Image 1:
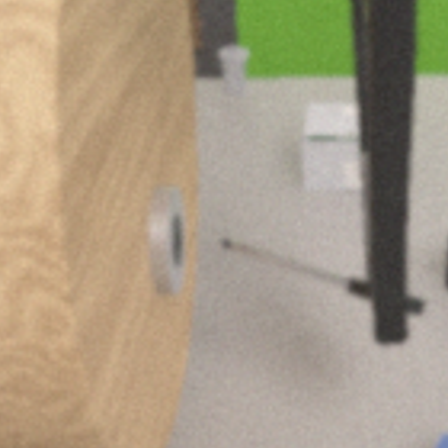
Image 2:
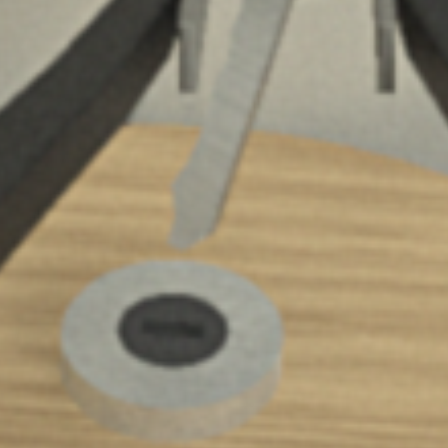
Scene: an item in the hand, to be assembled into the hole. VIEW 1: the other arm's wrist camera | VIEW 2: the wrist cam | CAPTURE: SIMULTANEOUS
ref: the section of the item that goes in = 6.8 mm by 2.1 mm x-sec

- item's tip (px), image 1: [223, 242]
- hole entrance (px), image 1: [177, 240]
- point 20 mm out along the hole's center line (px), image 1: [262, 242]
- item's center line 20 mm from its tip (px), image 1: [303, 268]
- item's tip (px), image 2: [178, 244]
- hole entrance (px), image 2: [173, 329]
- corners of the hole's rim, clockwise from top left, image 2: [143, 320], [205, 324], [203, 338], [140, 334]
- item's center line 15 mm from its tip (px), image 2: [221, 119]
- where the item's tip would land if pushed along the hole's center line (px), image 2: [173, 329]
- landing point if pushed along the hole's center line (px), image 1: [177, 241]

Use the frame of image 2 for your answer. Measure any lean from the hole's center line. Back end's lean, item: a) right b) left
a

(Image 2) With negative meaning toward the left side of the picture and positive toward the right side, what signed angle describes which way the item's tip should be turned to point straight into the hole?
+15°

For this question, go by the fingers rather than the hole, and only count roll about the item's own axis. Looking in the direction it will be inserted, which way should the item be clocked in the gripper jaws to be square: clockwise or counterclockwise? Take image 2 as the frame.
Counterclockwise

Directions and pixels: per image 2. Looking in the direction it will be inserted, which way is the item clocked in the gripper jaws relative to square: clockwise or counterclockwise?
Clockwise

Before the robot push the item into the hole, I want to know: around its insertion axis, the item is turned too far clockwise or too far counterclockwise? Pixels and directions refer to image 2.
Too far clockwise

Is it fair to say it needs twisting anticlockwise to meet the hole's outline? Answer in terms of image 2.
Yes

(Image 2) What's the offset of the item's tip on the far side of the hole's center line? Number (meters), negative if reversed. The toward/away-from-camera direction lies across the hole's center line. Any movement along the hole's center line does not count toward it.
0.0001

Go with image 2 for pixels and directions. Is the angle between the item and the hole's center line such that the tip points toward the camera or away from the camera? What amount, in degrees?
11 degrees toward

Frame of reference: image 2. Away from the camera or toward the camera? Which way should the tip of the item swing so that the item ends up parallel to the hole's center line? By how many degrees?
11 degrees away

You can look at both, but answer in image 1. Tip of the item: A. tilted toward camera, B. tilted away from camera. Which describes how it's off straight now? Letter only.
B

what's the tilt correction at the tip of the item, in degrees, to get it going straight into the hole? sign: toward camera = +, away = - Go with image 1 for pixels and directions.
+8°
